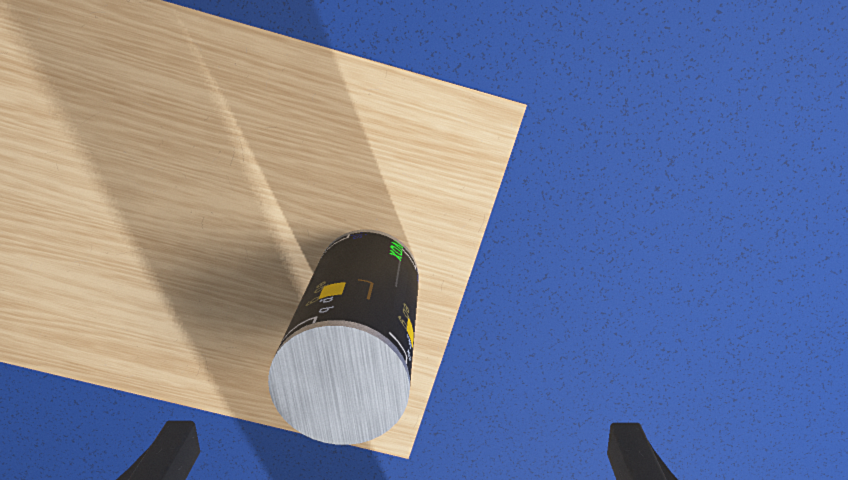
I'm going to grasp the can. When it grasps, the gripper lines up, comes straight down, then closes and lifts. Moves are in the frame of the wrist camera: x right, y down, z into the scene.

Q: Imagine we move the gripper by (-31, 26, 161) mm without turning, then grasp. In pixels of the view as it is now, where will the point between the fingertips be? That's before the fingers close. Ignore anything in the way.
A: (350, 384)

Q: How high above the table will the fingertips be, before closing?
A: 106 mm

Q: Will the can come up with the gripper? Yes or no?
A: Yes
